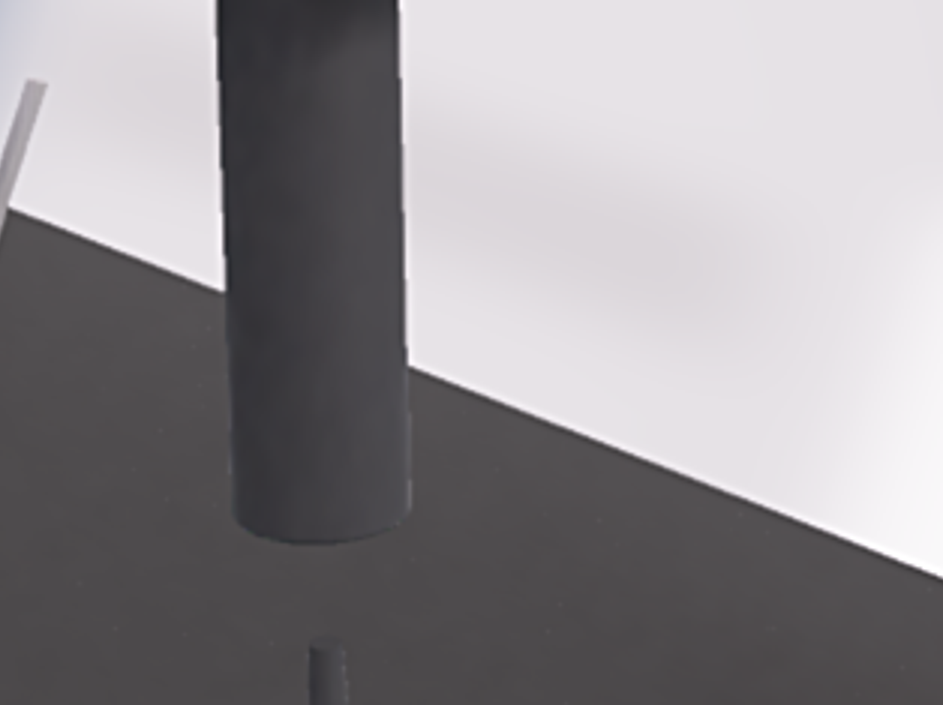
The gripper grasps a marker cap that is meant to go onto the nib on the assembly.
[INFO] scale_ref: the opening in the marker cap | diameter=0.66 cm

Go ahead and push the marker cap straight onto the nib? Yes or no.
Yes. It's lined up and straight, so slide it straight on.
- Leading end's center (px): [321, 513]
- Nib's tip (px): [325, 642]
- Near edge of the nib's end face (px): [325, 650]
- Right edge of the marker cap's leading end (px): [410, 509]
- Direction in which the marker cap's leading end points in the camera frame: [0.02, 1.00, 0.09]
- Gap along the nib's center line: 0.0073 m
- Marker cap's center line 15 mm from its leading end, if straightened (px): [314, 239]
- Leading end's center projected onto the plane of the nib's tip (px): [325, 642]
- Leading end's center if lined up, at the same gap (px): [321, 513]
